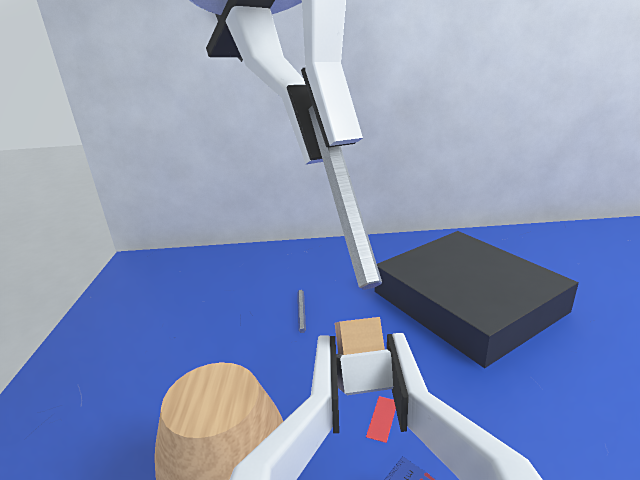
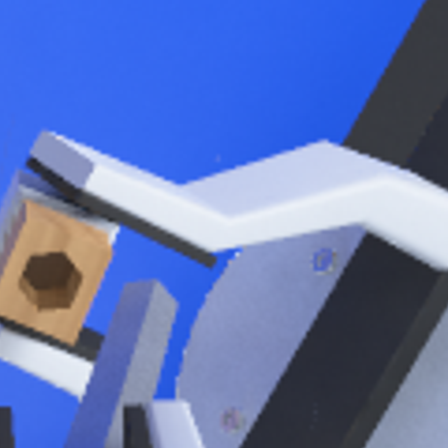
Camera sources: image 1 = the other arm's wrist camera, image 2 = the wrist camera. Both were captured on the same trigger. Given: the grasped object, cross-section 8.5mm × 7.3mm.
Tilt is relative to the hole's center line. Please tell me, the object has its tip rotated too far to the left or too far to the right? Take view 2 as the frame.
Too far to the right.
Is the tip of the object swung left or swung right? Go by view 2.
It's swung right.
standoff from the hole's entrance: 10 mm
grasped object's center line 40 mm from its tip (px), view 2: [109, 422]
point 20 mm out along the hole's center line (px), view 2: [57, 325]
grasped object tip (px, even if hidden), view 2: [146, 306]
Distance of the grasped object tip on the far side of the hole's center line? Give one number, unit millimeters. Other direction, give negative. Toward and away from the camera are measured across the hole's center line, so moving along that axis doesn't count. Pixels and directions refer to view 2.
+3
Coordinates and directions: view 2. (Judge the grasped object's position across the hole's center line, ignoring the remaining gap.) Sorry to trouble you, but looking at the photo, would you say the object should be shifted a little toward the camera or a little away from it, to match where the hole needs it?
toward
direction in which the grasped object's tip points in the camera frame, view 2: [0.25, -0.16, 0.96]
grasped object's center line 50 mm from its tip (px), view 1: [334, 163]
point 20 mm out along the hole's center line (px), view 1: [349, 265]
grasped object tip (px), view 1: [371, 286]
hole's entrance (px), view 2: [50, 281]
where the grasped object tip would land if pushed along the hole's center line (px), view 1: [375, 317]
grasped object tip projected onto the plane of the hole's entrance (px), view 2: [138, 284]
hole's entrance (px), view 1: [356, 319]
